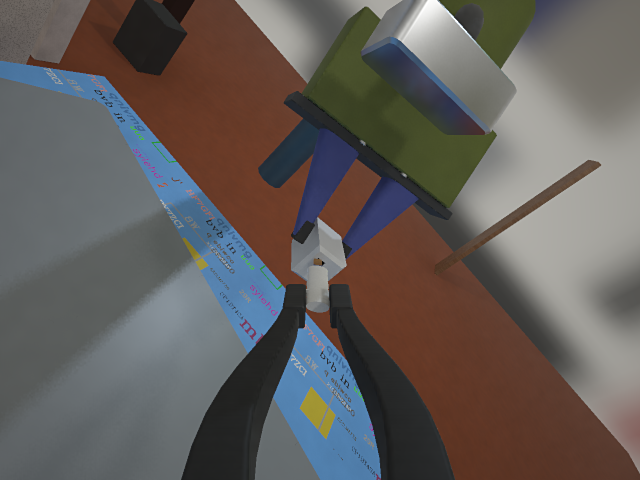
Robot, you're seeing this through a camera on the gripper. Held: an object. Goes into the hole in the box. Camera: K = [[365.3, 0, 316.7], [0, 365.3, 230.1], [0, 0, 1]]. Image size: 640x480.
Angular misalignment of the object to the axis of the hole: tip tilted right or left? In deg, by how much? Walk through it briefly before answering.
Tip at (317, 260)
50 mm back along its center line: (317, 305)
If it were straight, that would be at (322, 326)
The difference has a component of 3.3 px left
At about 2.3 px/mm, that's 3.3 / 2.3 = 1.4 mm
Its rear end leans asin(1.4 / 50) = 2° that way, so its tip points right
Answer: 2 degrees right
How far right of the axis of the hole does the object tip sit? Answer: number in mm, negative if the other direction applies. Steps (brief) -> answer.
Tip at (317, 260), hole at (319, 262)
Gap along the axis ≈ 0.5 mm
Pushed straight in, it lands at (317, 260)
Its miss has a component of 2.2 px left
Scale that way ≈ 1.78 px/mm
Offset = 2.2 / 1.78 = 1.2 mm
Answer: -1.2
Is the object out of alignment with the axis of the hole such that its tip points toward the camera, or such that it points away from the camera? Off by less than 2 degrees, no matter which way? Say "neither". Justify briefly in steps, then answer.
If it were straight, the object would be seen about 36° from end-on
It's seen about 23° from end-on
Its rear end leans 36 - 23 = 13° toward the camera, so its tip points away from the camera
Answer: away
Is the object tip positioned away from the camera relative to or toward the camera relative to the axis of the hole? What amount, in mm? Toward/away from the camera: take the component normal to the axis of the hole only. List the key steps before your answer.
Tip at (317, 260), hole at (319, 262)
Gap along the axis ≈ 0.5 mm
Pushed straight in, it lands at (317, 260)
Its miss has a component of 2.4 px toward the camera
Scale that way ≈ 1.45 px/mm
Offset = 2.4 / 1.45 = 1.7 mm
Answer: 1.7 mm toward
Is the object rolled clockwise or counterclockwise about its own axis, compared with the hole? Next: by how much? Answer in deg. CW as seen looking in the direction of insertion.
Can't tell exactly from this view: probably between 30 degrees counterclockwise and 67 degrees counterclockwise. A closer look or another angle would help.
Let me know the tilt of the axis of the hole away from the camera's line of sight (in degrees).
36
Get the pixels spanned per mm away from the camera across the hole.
1.4
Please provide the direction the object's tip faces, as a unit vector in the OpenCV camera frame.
[0.00, -0.31, 0.95]
